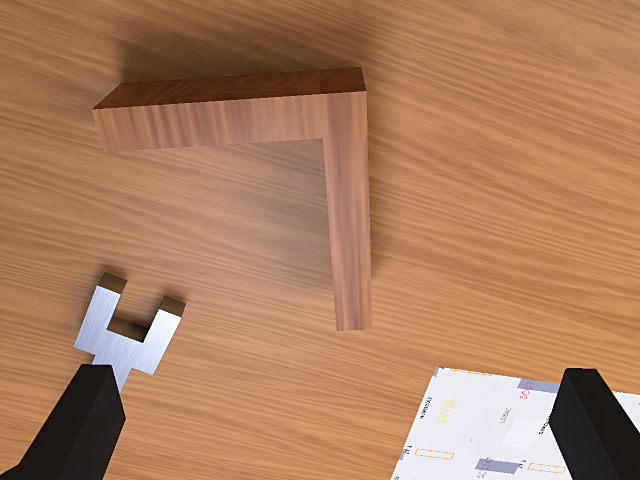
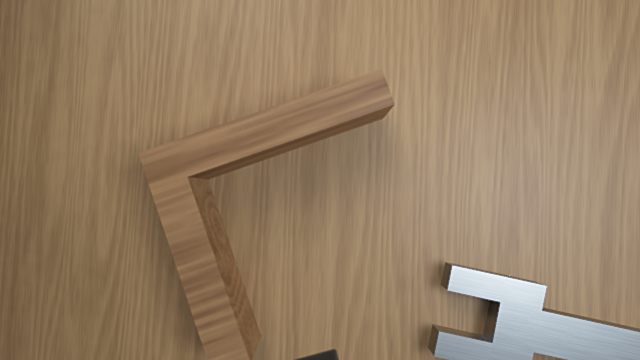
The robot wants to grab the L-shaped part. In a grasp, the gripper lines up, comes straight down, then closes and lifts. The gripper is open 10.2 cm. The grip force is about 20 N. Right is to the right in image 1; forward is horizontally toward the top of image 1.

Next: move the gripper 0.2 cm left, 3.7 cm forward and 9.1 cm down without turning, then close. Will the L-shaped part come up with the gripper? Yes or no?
No

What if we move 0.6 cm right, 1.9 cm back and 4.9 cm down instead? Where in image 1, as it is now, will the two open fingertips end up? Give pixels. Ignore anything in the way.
[194, 320] and [507, 322]

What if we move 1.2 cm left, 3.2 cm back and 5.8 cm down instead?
[153, 331] and [442, 333]

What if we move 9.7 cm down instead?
[199, 200] and [465, 202]

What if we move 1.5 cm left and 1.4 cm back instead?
[71, 432] and [484, 436]
